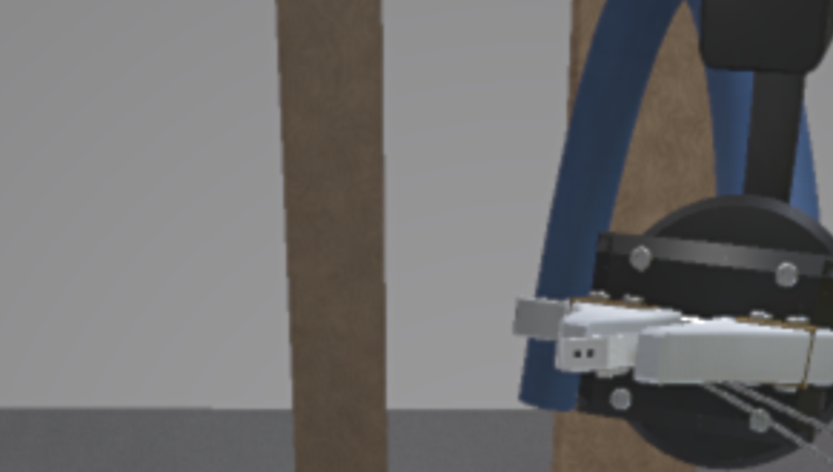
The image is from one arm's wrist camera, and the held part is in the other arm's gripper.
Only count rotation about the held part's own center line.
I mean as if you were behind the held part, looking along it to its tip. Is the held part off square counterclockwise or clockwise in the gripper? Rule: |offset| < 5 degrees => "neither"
clockwise
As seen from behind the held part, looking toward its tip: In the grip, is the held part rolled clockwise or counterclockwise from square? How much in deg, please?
clockwise, 10 degrees
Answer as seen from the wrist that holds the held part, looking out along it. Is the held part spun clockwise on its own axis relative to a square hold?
yes
